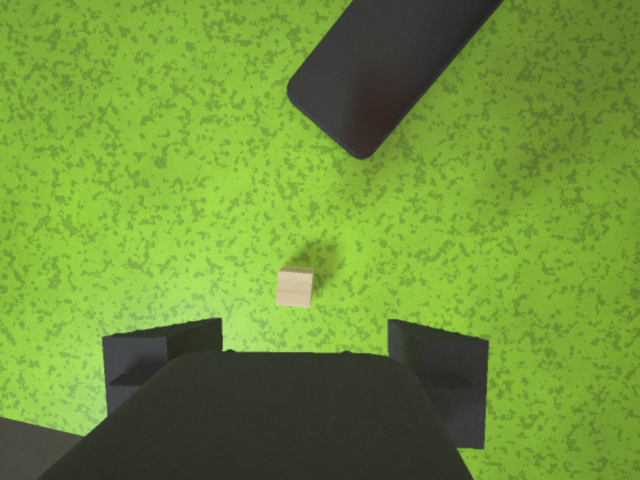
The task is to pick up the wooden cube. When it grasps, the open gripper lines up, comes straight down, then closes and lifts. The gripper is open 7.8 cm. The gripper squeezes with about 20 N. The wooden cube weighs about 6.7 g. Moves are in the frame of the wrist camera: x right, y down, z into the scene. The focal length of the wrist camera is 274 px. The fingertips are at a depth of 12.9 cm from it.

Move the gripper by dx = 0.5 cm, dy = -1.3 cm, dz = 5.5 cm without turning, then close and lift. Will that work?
Yes.

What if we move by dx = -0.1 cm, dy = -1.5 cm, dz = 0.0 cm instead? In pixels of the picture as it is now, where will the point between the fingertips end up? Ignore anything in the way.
[301, 302]

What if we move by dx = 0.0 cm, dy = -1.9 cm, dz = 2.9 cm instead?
[307, 283]

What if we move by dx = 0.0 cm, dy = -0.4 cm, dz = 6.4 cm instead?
[309, 297]

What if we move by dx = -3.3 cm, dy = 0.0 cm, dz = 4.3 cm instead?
[255, 310]

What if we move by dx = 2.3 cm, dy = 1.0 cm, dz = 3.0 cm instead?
[346, 332]

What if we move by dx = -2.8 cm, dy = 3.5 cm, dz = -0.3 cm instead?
[243, 411]

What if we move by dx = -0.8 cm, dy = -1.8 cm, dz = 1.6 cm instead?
[289, 289]

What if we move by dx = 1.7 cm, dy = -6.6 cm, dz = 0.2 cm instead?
[339, 195]
